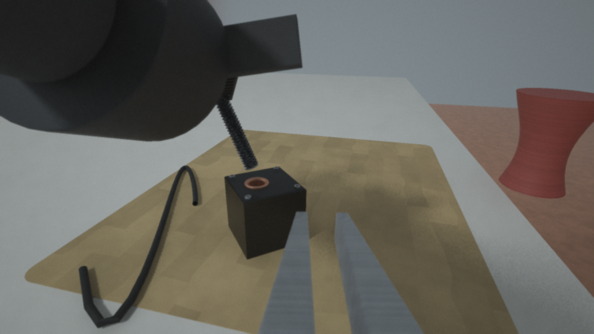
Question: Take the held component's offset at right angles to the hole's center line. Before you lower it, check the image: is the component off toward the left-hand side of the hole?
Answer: Yes
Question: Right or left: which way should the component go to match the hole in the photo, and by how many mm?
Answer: Right, 3 mm
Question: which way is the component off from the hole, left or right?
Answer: left
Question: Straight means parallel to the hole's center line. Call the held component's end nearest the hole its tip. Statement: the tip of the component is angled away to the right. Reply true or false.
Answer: true
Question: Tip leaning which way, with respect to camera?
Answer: Toward the camera.
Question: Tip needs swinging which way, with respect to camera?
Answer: Away from the camera.
